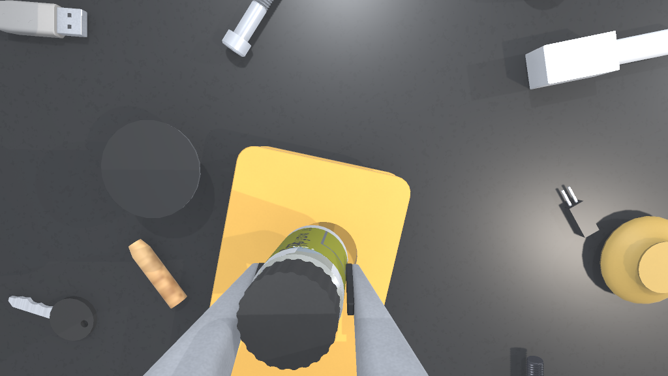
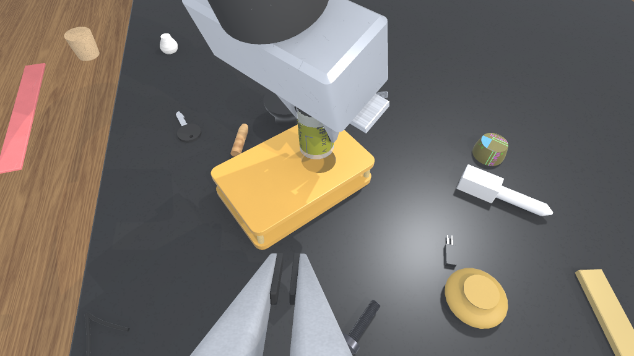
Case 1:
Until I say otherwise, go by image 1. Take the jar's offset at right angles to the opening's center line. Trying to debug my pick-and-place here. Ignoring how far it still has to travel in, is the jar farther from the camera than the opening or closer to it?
Closer
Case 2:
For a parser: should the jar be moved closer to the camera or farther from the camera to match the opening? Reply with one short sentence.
It should be moved farther from the camera.
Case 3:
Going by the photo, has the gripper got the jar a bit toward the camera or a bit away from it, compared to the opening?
A bit toward the camera, 1.1 mm.
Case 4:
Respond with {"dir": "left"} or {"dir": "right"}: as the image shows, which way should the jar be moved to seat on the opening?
{"dir": "right"}
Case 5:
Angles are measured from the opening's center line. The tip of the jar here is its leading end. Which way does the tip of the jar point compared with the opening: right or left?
Right
